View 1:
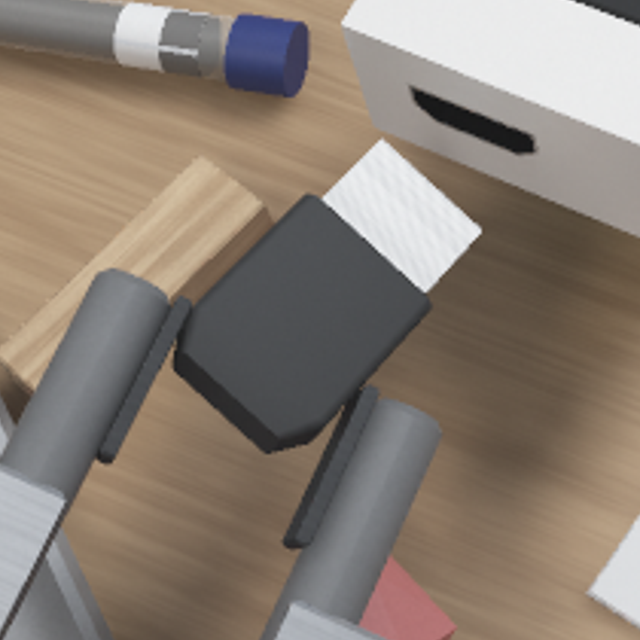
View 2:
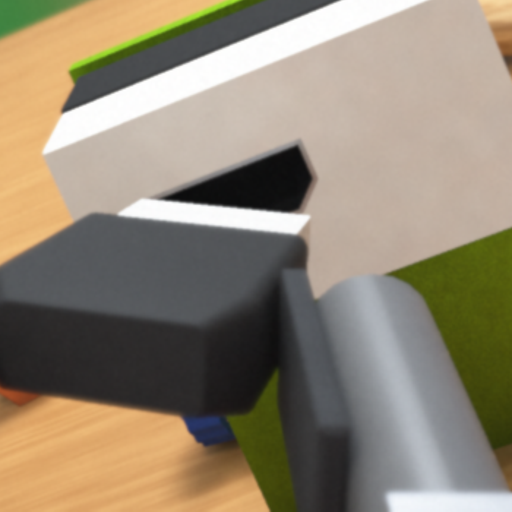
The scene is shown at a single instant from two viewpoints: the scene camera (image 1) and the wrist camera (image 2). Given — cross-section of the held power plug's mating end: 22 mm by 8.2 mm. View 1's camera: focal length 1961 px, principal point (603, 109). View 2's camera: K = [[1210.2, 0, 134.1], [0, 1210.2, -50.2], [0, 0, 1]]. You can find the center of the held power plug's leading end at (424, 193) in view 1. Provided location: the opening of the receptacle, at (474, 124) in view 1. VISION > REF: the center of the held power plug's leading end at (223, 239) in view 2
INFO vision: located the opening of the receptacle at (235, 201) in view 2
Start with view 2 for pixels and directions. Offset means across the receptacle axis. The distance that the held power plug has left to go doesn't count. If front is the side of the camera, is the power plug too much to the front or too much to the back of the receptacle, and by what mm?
Too much to the front, 0.7 mm.

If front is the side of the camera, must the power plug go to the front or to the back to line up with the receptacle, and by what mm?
To the back, 0.7 mm.

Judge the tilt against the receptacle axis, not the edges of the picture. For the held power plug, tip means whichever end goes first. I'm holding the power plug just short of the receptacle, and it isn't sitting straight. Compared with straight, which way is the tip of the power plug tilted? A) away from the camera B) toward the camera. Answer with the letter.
A

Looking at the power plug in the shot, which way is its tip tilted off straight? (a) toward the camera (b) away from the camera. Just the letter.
b

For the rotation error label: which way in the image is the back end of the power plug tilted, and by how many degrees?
Left, 12°

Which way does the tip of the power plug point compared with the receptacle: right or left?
Right

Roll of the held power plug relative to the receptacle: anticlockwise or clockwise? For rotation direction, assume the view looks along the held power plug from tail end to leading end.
clockwise

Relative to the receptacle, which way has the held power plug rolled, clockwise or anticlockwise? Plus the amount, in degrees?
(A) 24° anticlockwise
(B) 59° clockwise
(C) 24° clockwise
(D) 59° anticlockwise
C
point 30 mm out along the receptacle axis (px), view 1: (386, 273)
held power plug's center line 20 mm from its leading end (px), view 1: (348, 273)
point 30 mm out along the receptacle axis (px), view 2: (231, 295)
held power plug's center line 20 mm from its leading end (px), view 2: (183, 277)
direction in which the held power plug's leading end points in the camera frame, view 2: [0.30, 0.02, 0.95]
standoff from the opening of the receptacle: 15.4 mm
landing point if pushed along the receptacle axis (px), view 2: (226, 196)
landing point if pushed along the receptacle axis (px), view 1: (468, 118)

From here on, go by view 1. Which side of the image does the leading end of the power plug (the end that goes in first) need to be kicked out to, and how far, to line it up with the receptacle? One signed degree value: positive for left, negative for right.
11°

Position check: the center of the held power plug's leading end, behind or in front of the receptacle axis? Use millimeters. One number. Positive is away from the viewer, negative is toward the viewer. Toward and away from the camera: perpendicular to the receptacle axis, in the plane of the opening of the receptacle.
-0.8
